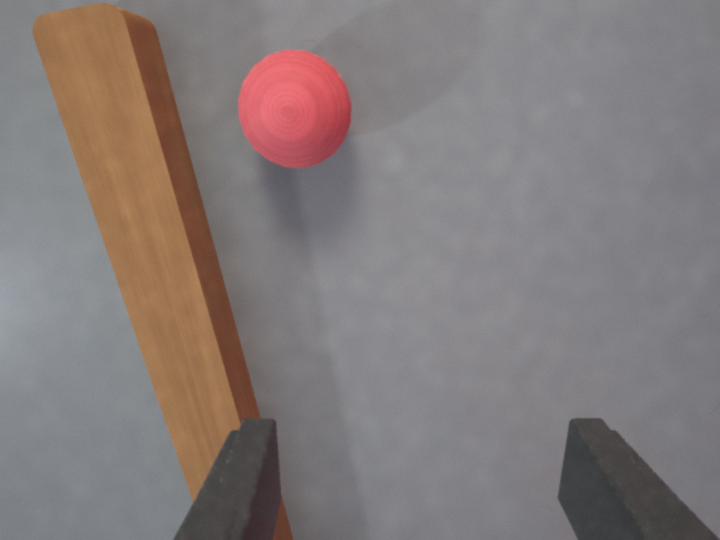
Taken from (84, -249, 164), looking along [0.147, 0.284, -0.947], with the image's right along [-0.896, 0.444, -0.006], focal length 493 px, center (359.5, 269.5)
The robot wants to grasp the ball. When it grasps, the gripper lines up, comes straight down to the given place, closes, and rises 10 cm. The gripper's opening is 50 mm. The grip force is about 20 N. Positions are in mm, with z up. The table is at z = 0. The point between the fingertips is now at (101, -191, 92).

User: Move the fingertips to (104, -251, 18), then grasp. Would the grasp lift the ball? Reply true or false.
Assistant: true

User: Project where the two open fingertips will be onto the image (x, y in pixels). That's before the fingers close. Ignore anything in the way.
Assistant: (211, 128) and (386, 128)

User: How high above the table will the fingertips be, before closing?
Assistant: 18 mm

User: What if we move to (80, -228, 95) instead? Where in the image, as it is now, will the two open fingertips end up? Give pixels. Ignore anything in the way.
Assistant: (277, 228) and (624, 227)

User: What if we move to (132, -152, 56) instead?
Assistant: (273, 514) and (452, 514)

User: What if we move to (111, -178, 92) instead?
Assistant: (270, 527) and (537, 528)

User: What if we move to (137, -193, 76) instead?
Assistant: (144, 461) and (373, 461)

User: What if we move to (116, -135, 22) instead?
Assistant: (353, 456) and (496, 456)

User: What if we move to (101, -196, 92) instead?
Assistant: (265, 437) and (552, 437)
